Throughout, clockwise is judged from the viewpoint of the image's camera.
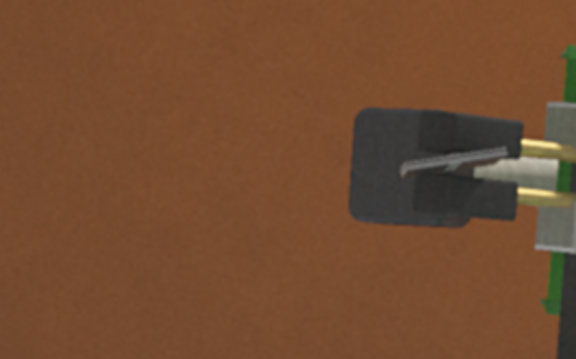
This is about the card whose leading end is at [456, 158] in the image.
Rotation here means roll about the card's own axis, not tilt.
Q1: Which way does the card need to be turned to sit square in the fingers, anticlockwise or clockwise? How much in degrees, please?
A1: 14° clockwise

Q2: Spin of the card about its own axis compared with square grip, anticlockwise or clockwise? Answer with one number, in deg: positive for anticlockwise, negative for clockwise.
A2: +14
